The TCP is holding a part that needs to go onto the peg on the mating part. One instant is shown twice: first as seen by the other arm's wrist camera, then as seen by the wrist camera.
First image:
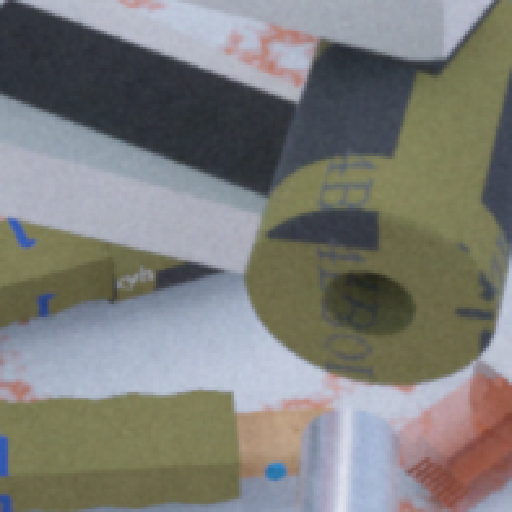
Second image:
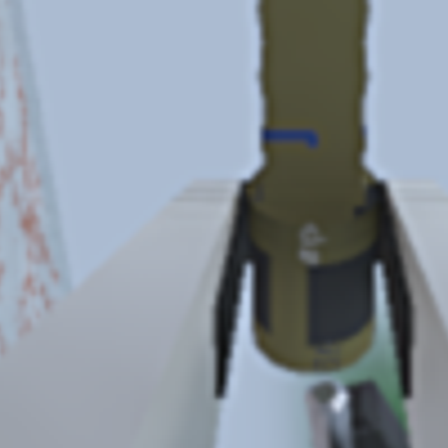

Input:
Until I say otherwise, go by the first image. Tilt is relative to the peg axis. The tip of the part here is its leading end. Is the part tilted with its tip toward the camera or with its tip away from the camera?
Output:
It's tilted 7° with its tip away from the camera.
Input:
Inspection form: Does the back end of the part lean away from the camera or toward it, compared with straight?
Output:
The back end leans 7° toward the camera.
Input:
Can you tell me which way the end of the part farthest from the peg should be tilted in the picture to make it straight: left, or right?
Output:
Left
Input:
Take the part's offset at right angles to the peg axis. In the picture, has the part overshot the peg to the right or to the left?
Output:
It has overshot to the right.
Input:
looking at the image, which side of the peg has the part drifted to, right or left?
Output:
right
